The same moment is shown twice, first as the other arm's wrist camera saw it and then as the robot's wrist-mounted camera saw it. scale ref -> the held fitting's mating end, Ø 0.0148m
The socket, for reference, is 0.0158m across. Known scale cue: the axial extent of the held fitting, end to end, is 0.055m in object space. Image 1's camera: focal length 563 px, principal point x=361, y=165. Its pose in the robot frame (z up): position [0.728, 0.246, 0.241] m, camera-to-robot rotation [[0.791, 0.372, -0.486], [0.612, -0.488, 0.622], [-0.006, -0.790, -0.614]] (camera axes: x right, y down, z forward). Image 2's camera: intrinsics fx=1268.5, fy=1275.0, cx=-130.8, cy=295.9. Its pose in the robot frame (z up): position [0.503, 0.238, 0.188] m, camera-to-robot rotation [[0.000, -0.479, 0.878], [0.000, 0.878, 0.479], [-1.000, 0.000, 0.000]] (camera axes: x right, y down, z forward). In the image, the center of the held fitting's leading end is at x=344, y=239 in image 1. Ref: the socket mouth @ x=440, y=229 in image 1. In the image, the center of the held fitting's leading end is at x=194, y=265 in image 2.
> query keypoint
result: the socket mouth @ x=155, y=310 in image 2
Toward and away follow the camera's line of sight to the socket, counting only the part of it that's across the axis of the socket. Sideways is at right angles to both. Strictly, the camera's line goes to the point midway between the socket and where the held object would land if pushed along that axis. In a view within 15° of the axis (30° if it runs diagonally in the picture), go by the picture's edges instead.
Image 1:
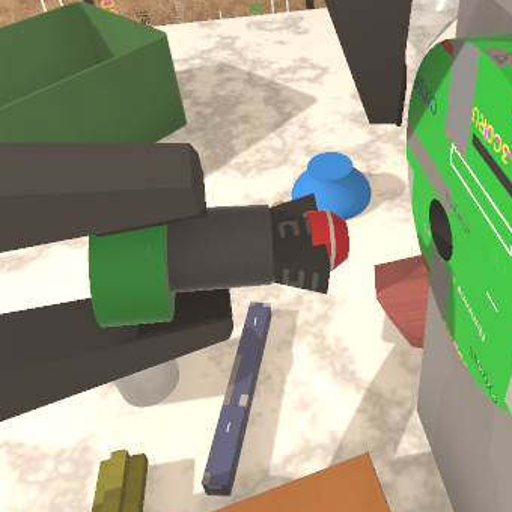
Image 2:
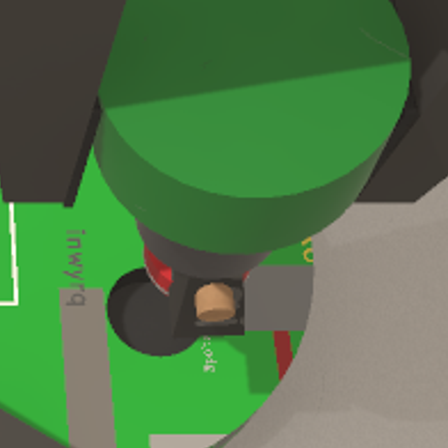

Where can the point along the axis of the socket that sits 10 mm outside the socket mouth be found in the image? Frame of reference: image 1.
x=402, y=237
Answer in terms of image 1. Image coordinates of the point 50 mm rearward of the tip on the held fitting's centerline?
x=128, y=253
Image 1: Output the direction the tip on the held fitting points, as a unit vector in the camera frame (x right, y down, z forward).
[0.97, -0.03, 0.25]
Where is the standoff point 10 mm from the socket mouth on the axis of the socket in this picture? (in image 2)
x=169, y=284
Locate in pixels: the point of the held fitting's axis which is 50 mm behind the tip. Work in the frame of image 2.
x=242, y=84
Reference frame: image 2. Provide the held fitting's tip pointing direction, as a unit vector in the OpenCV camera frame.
[0.13, 0.36, 0.92]
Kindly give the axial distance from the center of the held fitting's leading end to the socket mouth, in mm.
23.8 mm
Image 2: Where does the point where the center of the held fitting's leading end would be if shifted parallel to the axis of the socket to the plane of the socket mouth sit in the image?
x=159, y=330
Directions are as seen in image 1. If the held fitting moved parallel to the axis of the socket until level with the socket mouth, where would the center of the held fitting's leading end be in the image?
x=435, y=221
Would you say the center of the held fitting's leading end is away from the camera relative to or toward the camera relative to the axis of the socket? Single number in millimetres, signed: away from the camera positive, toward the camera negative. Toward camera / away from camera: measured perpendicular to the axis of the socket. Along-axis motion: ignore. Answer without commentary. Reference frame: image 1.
2.6
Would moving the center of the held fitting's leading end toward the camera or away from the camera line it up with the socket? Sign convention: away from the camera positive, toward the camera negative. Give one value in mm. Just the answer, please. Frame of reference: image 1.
-2.6
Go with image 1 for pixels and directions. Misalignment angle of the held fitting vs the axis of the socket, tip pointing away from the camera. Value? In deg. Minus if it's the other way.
4
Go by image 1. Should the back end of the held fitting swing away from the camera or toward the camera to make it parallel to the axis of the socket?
Away
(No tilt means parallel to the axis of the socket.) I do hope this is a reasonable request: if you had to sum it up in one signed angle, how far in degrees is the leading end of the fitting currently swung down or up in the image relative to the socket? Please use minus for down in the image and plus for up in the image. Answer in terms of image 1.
-7°
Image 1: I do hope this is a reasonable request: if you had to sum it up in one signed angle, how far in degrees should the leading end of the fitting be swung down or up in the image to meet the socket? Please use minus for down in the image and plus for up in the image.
+7°
